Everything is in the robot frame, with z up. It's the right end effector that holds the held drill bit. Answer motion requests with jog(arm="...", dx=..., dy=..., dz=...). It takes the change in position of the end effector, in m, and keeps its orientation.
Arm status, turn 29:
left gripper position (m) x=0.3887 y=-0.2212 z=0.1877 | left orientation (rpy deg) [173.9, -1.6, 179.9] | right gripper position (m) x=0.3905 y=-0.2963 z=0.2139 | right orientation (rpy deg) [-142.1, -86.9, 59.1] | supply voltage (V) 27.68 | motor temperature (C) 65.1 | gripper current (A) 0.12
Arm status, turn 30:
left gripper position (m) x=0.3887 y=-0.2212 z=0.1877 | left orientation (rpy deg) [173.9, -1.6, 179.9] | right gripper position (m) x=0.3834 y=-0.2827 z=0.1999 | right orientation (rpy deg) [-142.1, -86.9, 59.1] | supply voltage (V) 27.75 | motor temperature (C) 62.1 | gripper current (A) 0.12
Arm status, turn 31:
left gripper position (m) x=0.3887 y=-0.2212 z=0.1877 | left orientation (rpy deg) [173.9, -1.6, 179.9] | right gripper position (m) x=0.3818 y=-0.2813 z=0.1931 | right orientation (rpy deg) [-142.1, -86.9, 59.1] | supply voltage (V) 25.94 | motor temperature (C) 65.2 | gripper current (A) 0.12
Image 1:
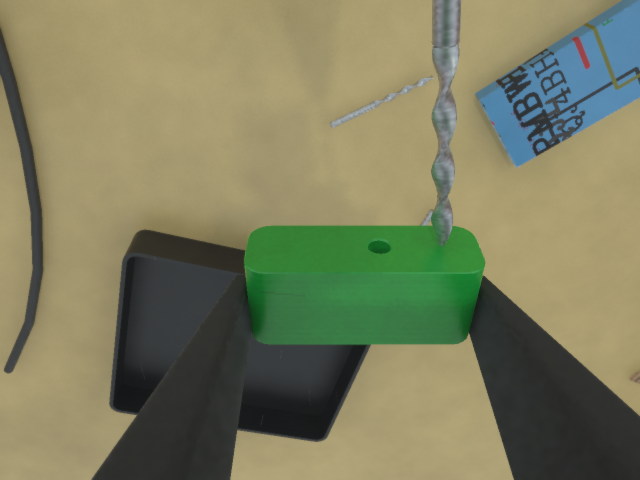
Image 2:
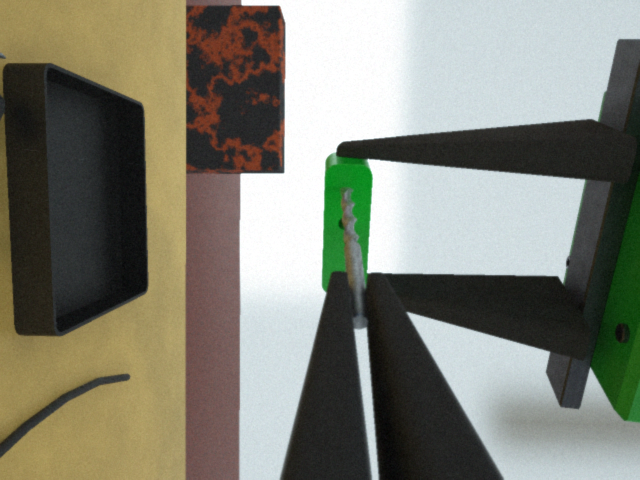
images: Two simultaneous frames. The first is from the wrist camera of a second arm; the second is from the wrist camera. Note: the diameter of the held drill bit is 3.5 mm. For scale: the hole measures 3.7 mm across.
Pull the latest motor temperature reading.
65.2 C
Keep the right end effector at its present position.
jog(arm="right", dx=0.0000, dy=0.0000, dz=0.0000)
